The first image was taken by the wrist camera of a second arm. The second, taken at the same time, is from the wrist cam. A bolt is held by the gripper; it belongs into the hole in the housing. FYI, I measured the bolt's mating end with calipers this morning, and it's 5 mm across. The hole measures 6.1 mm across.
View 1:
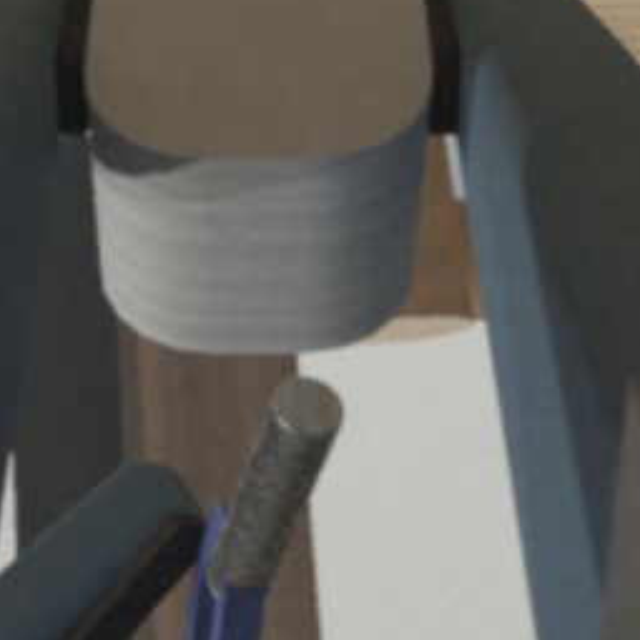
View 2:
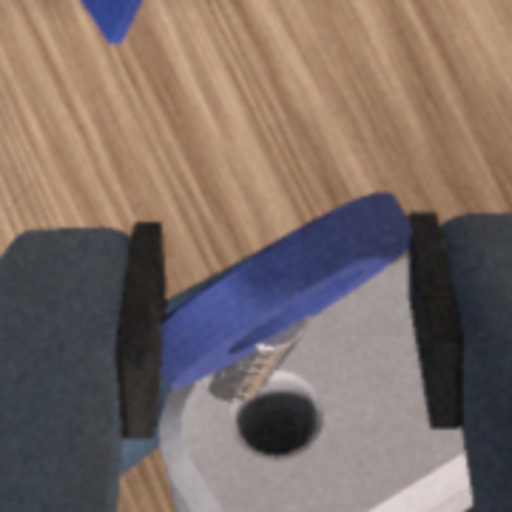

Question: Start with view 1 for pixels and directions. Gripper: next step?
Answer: Swing the bolt's rear end 13 degrees right, pivoting on its tip. Shift the bolt 1.3 mm left and 2.6 mm away from the camera. Then push it straight in.
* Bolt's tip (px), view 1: [309, 405]
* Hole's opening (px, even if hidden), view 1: [292, 258]
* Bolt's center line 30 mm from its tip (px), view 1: [215, 634]
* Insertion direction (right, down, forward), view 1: [0.00, -0.76, -0.65]
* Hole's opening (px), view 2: [276, 415]
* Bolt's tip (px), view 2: [232, 369]
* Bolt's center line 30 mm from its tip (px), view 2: [287, 279]
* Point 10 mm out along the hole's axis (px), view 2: [273, 370]
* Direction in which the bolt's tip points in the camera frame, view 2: [-0.12, 0.18, 0.98]
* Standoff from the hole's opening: 11.2 mm
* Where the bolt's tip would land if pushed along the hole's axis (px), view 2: [238, 419]
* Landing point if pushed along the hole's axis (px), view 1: [313, 290]
